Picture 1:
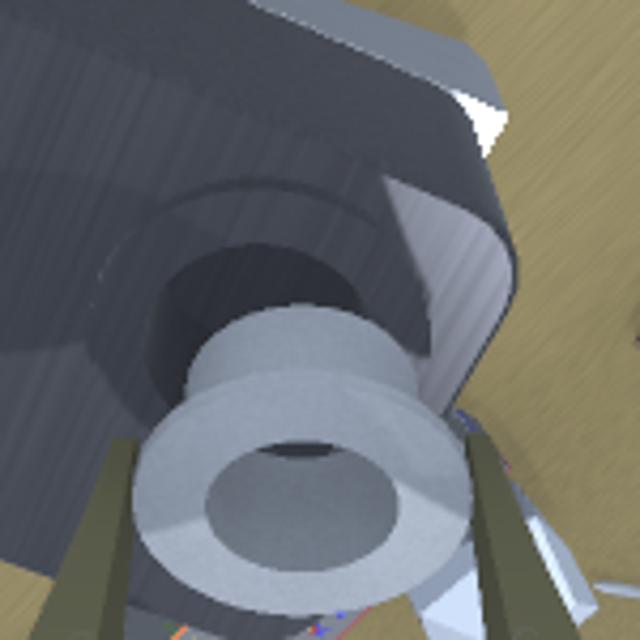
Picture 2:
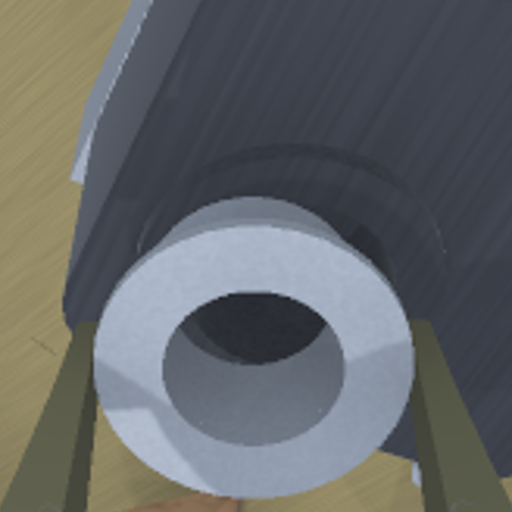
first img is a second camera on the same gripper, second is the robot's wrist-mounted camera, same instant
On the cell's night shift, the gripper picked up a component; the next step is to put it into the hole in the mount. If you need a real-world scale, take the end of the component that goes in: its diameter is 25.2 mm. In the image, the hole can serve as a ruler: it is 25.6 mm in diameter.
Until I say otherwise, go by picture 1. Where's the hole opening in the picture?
(258, 348)

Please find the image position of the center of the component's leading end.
(301, 396)

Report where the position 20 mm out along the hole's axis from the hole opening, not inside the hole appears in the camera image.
(254, 450)

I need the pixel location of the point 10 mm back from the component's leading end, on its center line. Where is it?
(302, 461)

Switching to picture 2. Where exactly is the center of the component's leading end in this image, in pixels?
(252, 295)

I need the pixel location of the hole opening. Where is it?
(291, 289)

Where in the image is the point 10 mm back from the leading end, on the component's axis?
(253, 338)

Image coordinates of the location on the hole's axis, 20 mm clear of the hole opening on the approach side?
(296, 404)

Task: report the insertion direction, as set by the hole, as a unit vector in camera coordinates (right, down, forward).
[-0.03, -0.57, 0.82]

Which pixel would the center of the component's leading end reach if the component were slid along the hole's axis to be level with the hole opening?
(252, 269)

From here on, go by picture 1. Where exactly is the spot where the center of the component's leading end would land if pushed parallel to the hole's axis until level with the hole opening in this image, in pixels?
(301, 372)

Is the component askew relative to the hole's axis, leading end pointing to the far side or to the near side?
Near side

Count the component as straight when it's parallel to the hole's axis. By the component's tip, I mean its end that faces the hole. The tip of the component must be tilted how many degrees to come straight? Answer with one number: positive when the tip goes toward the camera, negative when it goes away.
-11°

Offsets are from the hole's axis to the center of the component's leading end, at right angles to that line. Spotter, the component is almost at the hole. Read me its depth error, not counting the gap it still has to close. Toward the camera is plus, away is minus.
-3.0 mm
